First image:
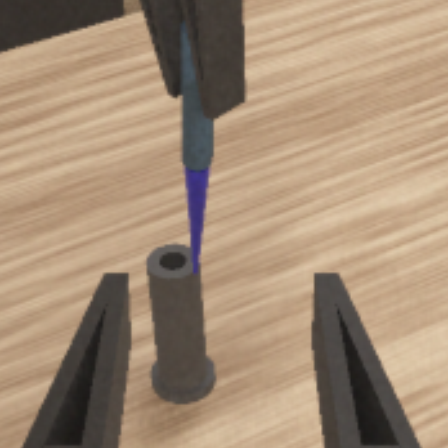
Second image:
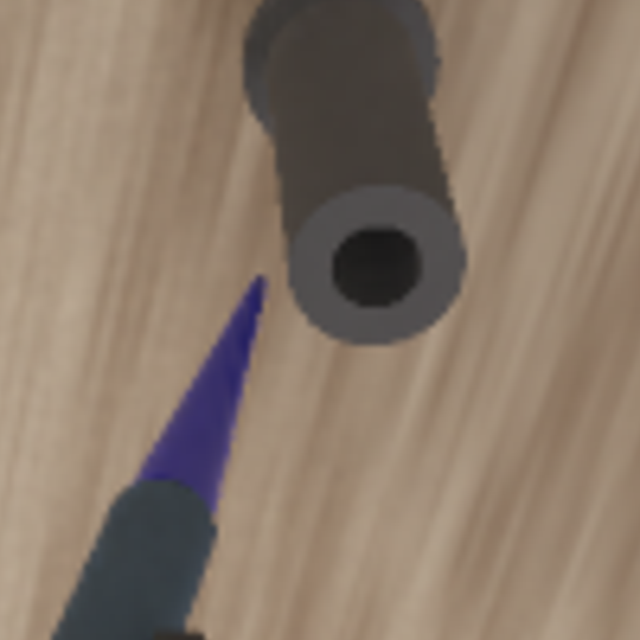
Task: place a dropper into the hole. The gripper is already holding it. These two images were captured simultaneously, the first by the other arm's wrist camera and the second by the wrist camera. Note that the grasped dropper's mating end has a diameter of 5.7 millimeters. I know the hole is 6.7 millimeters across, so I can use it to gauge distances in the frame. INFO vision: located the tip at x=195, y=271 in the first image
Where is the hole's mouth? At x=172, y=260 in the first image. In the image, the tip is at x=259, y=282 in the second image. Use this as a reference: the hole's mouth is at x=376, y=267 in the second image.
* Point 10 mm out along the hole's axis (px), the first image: x=170, y=228
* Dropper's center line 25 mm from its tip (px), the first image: x=196, y=201
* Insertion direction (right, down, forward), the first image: [0.04, 0.75, 0.66]
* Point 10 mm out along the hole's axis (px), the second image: x=388, y=332
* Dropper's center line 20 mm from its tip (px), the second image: x=213, y=398
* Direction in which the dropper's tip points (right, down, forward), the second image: [0.22, -0.51, 0.83]
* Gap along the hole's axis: 1.8 mm
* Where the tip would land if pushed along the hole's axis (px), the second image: x=258, y=271
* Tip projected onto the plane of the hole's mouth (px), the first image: x=196, y=277
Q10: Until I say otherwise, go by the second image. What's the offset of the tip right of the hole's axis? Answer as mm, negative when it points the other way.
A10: -8.5
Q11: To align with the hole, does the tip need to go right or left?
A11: Right
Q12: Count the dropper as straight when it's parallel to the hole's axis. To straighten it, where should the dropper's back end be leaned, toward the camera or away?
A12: It should be leaned away from the camera.
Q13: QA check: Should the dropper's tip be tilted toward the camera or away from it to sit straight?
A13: The tip should be tilted 6° toward the camera.
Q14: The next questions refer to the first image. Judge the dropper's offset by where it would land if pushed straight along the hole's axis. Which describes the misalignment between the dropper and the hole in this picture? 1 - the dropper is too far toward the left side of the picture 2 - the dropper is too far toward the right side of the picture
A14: 2
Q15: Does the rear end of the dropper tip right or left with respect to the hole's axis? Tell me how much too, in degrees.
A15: 3 degrees right
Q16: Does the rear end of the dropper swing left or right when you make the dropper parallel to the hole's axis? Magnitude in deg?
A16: 3 degrees left
